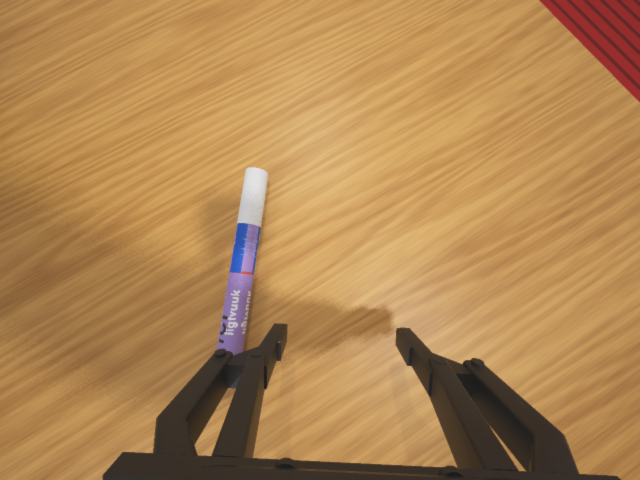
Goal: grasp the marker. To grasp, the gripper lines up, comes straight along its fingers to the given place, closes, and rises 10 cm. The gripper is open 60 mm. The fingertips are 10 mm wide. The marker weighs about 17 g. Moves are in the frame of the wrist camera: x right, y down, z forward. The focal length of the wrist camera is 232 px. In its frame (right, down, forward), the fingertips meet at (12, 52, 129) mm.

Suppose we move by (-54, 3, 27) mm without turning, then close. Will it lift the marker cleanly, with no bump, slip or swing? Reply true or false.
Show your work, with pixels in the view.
Open fingertips: (212, 320) and (301, 323)
Their height above the table: 4 mm
Way in: clear.
The fingers overlap it by 14 mm from their tips.
Width at the pads: 16 mm
Once gripped, the pads press on it about 5° from head-on.
Weight: about 17 g
Center of mass: (242, 268)
The pads can hold that.
Answer: true

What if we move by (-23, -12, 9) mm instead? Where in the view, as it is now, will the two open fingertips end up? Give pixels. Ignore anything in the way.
(250, 306) and (351, 309)

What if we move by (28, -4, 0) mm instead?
(336, 325) and (445, 328)

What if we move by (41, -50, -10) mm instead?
(364, 242) and (482, 245)
